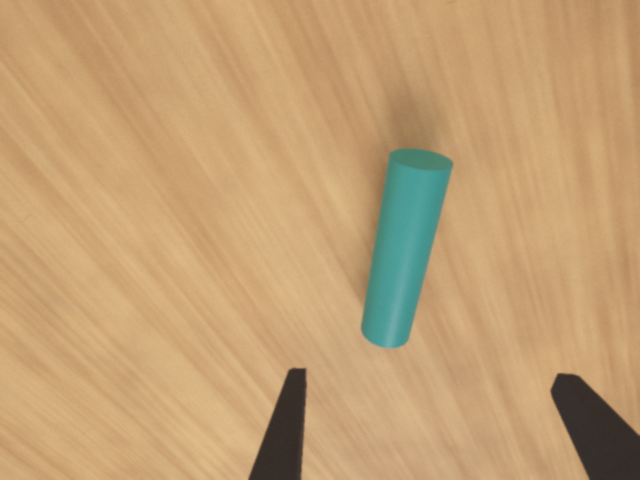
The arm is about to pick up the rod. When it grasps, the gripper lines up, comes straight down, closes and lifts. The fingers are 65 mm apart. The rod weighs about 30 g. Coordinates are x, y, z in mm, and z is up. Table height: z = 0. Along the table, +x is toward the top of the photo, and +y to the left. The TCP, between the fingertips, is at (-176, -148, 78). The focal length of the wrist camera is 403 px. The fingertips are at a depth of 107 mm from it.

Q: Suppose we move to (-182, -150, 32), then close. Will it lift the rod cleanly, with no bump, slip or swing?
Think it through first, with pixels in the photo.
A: Open fingertips: (318, 288) and (495, 291)
Their height above the table: 32 mm
Way in: clear.
Between the pads: nothing. They close 10 mm short of it.
Answer: No

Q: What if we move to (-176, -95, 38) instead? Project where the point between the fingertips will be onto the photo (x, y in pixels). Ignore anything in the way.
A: (255, 284)

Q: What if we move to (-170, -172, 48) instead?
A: (488, 291)

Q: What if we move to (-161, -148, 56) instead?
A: (420, 282)

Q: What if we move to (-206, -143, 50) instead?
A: (387, 373)
